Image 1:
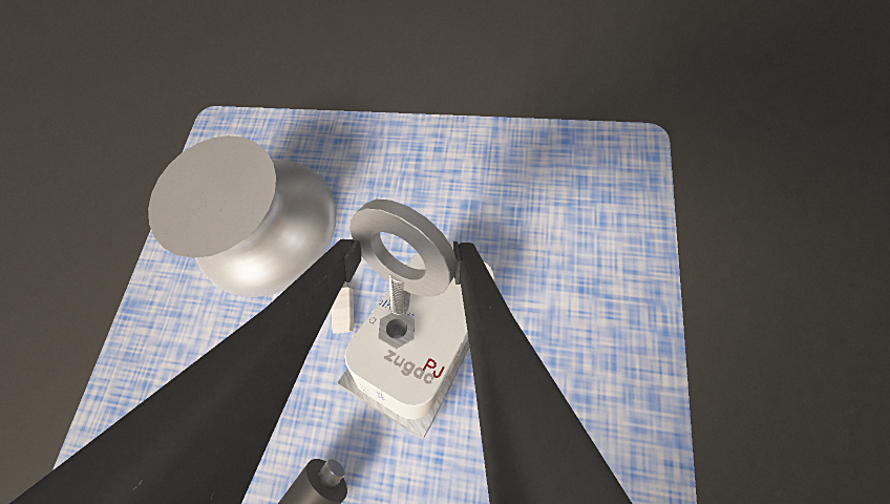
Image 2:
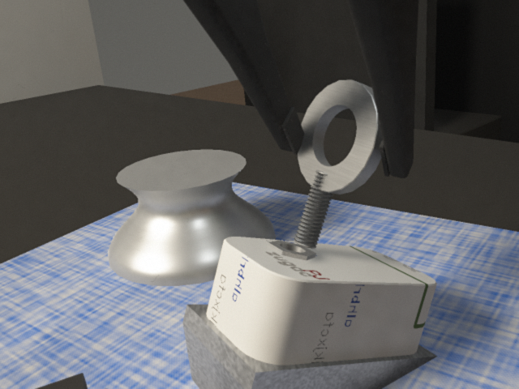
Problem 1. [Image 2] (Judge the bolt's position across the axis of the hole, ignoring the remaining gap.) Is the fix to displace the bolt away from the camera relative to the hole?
No
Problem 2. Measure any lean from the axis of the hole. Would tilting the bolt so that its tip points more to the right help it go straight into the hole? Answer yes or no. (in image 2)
yes
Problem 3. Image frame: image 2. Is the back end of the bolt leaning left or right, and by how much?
Right, 3°
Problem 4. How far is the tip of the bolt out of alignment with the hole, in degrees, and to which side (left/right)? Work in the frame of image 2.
3 degrees, left
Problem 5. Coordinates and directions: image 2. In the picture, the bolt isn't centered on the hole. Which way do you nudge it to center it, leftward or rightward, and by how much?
Leftward, 4.4 mm
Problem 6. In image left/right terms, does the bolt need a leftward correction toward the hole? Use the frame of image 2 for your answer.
Yes
